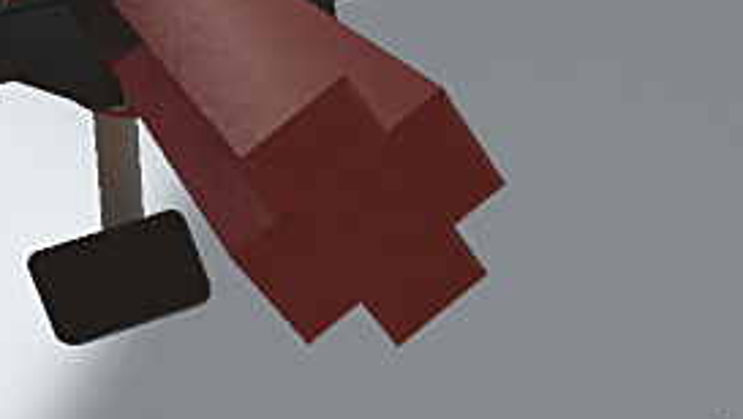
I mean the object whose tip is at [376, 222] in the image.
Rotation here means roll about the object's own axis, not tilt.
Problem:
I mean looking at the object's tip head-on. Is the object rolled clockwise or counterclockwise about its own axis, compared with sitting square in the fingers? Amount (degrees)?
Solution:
23 degrees counterclockwise

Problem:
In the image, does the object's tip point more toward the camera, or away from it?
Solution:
Toward
